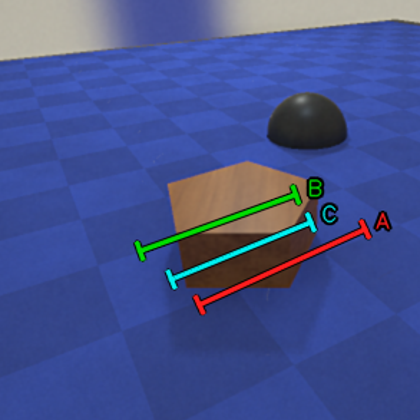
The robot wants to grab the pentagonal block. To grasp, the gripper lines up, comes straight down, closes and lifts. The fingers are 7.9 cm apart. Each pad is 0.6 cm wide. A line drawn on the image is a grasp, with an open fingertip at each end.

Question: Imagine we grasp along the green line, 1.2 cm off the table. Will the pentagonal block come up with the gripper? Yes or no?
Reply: Yes
